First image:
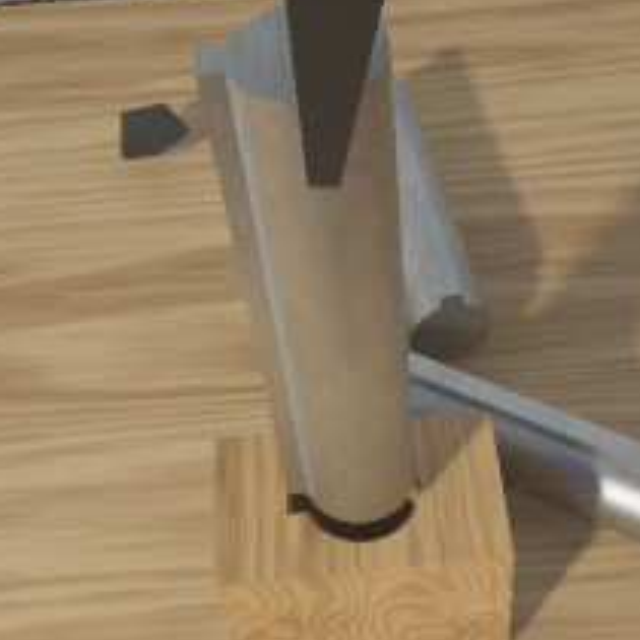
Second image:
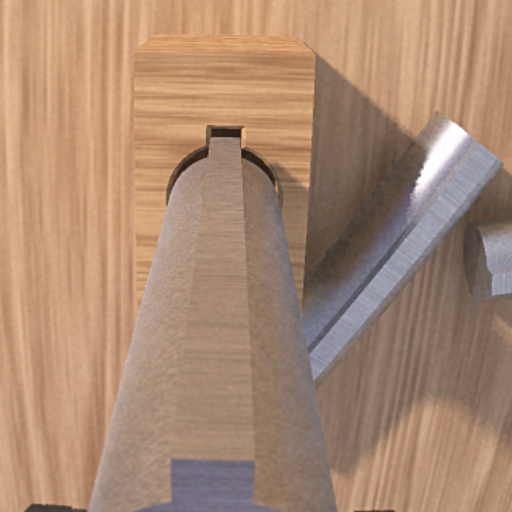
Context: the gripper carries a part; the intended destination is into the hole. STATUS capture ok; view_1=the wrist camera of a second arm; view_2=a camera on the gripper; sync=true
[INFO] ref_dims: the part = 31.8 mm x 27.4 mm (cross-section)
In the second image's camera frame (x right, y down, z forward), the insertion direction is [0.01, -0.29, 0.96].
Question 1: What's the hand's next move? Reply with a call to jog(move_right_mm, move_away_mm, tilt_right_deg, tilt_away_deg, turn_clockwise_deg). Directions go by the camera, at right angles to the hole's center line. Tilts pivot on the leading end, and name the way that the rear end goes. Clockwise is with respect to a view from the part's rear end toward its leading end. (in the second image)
jog(0.1, 0.0, 0, 0, 0)
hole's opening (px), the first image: [362, 491]
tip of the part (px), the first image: [360, 475]
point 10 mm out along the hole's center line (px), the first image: [359, 469]
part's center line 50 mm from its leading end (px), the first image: [343, 344]
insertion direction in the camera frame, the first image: [0.06, 0.60, 0.80]
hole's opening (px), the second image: [224, 200]
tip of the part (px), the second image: [223, 209]
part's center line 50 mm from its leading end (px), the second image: [220, 293]
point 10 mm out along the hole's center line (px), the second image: [224, 212]
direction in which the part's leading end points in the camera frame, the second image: [0.01, -0.30, 0.96]
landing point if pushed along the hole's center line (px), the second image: [224, 200]
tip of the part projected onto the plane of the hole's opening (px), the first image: [362, 491]
